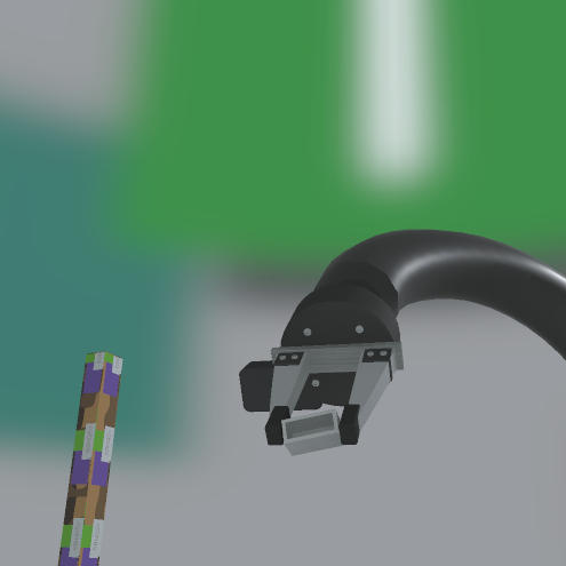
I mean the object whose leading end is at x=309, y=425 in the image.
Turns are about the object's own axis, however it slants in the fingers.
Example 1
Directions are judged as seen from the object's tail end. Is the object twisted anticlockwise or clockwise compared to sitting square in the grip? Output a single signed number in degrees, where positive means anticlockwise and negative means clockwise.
-11.8

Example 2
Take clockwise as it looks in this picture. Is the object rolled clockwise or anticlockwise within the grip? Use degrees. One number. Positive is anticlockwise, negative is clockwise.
11.8

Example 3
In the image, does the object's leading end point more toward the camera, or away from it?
Toward

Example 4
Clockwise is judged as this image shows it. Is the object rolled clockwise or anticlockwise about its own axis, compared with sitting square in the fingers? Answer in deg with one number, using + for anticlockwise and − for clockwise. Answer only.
11.8
